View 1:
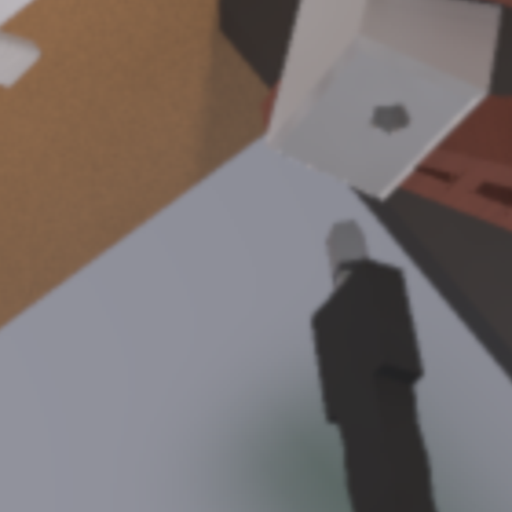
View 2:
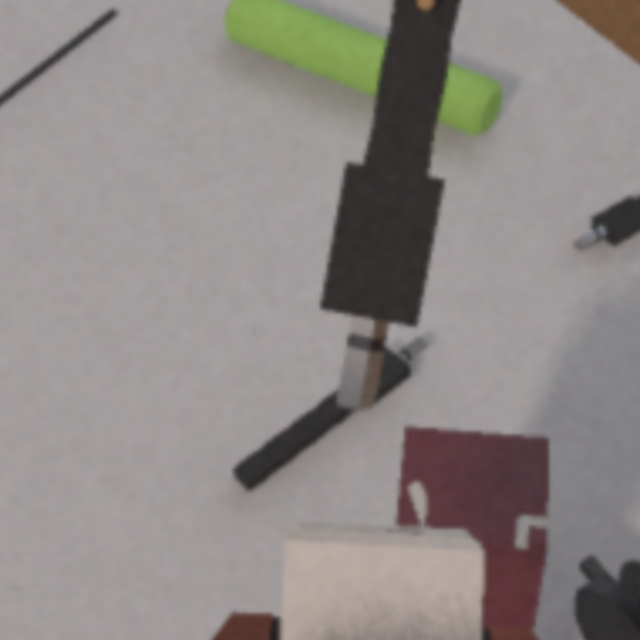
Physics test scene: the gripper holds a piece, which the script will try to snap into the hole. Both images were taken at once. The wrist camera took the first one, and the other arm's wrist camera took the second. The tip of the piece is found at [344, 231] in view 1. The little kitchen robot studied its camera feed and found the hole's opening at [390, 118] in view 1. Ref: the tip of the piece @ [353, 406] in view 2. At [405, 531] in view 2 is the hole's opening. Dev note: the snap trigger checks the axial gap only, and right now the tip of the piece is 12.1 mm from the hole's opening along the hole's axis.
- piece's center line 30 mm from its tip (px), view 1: [383, 450]
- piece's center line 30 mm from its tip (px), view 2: [408, 105]
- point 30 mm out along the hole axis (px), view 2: [417, 229]
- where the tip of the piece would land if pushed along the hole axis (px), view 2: [348, 528]
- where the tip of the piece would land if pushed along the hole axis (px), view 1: [361, 152]

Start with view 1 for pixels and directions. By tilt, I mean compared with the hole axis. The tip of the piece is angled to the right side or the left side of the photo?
It is angled to the left side.

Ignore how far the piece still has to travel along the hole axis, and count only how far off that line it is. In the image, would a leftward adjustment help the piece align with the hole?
No

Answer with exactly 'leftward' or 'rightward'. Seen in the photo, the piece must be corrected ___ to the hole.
rightward

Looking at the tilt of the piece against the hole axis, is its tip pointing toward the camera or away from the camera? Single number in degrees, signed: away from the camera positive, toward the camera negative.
2

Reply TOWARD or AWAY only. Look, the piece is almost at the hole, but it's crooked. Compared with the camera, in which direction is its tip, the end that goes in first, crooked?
AWAY

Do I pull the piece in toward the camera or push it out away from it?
Pull it in toward the camera, 5 mm.

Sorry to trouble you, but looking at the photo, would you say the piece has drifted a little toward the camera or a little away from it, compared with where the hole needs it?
away
